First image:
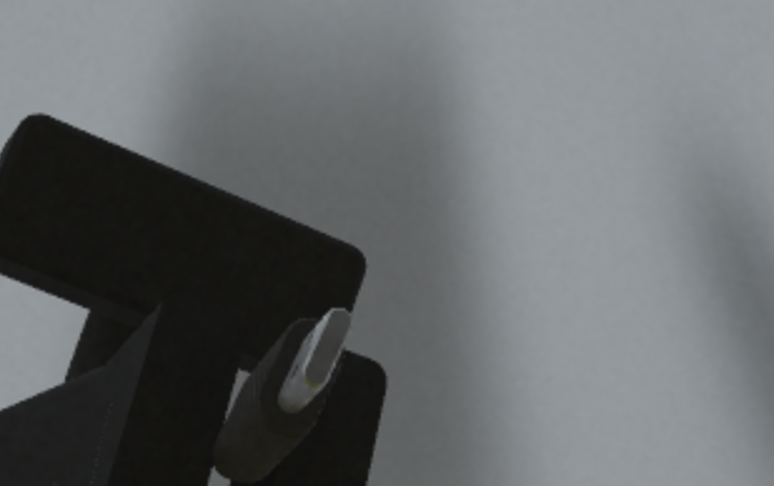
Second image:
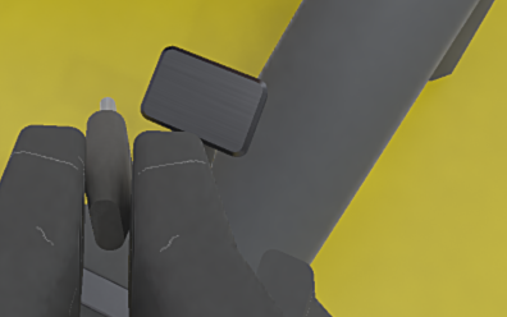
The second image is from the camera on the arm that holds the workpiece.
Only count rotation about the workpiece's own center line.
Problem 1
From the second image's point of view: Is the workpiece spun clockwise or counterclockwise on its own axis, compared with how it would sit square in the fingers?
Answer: counterclockwise
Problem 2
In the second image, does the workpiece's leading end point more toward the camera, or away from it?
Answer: away
